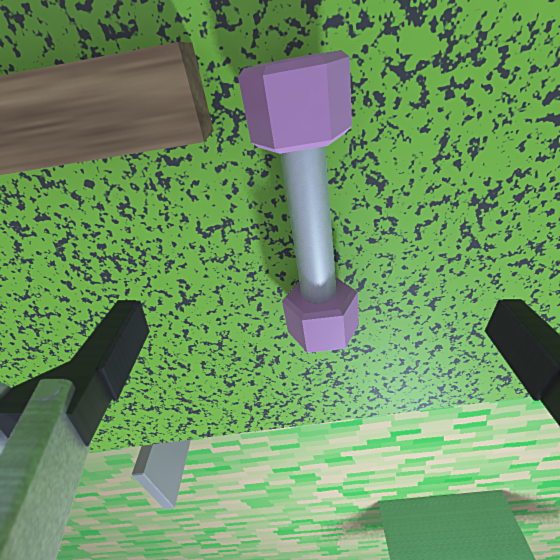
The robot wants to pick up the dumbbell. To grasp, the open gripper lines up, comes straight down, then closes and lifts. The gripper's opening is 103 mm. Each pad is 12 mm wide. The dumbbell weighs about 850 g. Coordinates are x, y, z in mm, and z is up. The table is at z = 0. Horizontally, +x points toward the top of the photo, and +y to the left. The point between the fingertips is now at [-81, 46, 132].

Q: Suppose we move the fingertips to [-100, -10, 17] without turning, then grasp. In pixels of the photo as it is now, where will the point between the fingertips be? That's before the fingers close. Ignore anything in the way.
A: [390, 218]

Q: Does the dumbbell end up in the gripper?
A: No

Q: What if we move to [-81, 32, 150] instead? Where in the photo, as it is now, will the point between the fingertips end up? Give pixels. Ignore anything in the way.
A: [374, 362]

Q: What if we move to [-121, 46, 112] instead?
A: [307, 358]

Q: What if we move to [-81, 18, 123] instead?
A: [401, 298]

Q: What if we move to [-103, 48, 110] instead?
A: [303, 322]

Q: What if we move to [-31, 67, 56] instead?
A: [255, 96]

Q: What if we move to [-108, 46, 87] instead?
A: [305, 298]
